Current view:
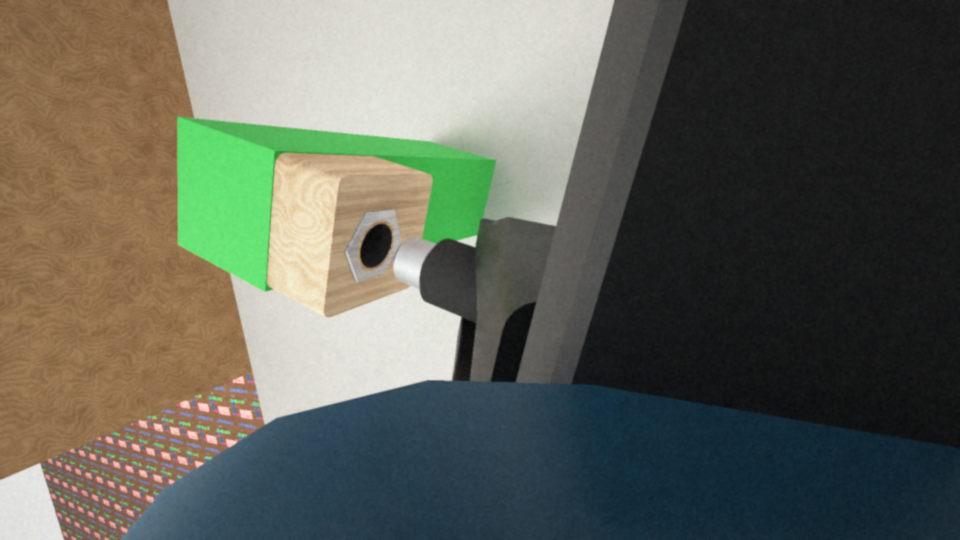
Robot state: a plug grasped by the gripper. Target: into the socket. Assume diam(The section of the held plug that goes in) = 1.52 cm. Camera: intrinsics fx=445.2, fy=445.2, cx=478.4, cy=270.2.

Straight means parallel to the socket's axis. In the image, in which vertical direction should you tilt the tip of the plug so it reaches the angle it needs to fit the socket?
Up
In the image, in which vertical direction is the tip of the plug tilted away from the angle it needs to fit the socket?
Down
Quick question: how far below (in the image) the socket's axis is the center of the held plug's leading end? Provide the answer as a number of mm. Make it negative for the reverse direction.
0
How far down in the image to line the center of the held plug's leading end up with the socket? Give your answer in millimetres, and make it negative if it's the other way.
0
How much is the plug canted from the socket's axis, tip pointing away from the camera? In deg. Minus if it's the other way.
0
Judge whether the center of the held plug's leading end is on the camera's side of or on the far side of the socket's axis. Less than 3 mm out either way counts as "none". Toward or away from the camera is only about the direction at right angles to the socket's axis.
none
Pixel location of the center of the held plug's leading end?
[403, 257]
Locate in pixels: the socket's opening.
[376, 245]
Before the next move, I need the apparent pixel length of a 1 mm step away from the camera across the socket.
1.8
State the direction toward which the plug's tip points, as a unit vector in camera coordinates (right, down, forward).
[-0.87, -0.31, 0.39]
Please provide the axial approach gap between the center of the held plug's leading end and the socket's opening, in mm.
11 mm
